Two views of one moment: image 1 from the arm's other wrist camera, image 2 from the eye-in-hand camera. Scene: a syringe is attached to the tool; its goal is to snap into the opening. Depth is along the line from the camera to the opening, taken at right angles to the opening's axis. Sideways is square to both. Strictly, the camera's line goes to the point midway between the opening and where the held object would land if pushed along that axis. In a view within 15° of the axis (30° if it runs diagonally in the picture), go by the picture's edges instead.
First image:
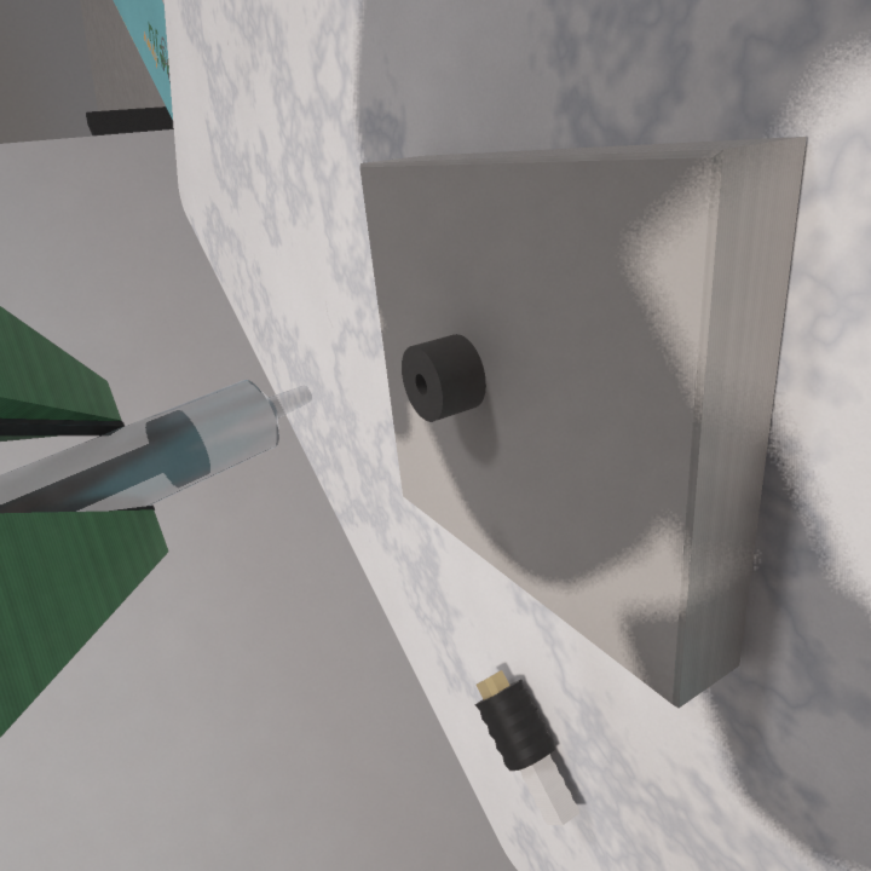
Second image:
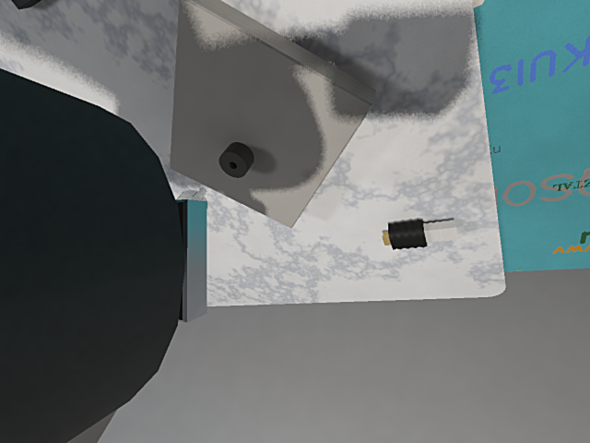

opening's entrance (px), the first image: (421, 384)
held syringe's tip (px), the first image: (307, 393)
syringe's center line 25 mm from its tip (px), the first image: (199, 439)
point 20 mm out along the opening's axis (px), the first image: (345, 407)
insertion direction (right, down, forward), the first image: [0.84, -0.29, 0.45]
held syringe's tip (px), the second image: (203, 190)
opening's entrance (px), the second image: (232, 165)
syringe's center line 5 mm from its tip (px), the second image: (199, 195)
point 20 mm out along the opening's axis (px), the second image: (218, 184)
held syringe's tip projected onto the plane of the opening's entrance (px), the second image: (224, 163)
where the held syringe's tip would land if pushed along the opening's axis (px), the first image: (415, 362)

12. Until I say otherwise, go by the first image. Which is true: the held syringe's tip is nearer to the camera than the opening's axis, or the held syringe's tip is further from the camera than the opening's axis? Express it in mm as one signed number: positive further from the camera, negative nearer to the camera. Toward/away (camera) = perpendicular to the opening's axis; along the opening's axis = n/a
-0.6

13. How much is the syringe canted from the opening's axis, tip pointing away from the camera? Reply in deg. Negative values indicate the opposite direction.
7.6

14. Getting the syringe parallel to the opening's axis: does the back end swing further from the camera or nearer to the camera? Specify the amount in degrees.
further, 7.6 deg

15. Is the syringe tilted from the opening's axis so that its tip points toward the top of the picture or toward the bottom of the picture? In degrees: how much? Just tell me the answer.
up, 6.8 deg

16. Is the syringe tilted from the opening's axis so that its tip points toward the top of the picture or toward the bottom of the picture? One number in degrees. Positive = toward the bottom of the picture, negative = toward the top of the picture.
-6.8

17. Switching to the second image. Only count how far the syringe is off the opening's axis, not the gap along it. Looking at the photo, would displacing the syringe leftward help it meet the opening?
No

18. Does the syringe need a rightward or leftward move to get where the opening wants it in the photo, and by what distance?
Rightward, 4.6 mm
